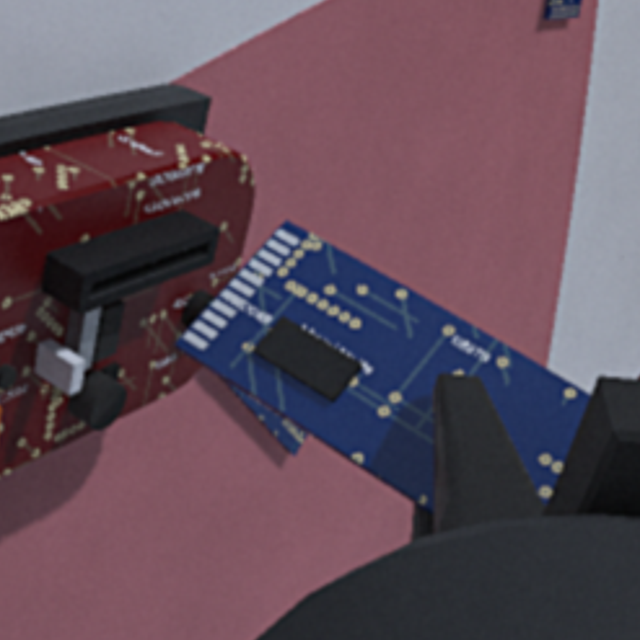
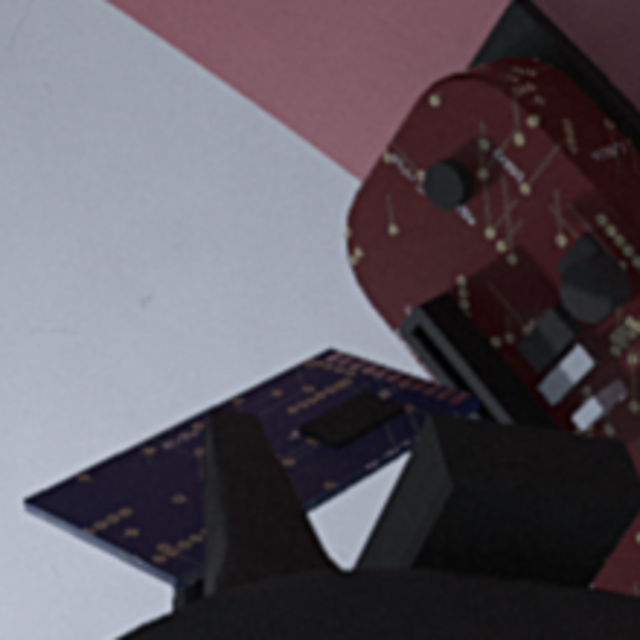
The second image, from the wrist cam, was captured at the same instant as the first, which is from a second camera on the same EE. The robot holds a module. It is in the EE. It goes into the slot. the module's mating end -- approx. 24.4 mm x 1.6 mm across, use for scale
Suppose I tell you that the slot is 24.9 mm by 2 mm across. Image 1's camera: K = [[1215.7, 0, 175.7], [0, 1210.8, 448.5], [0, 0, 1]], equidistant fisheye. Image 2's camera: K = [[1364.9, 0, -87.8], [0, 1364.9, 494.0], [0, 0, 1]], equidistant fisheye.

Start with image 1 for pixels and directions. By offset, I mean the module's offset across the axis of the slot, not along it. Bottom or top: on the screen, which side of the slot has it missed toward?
top
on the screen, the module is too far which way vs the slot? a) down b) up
b
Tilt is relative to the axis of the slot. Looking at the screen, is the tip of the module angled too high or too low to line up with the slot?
Too high
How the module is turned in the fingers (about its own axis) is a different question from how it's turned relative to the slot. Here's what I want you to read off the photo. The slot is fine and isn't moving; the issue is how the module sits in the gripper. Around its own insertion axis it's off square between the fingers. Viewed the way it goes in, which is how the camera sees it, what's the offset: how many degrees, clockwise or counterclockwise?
23 degrees counterclockwise
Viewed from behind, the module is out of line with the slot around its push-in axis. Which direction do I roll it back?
Clockwise
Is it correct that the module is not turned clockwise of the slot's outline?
Yes
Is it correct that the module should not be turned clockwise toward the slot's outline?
No
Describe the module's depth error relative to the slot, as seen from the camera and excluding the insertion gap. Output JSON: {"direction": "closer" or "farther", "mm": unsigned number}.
{"direction": "farther", "mm": 6.4}
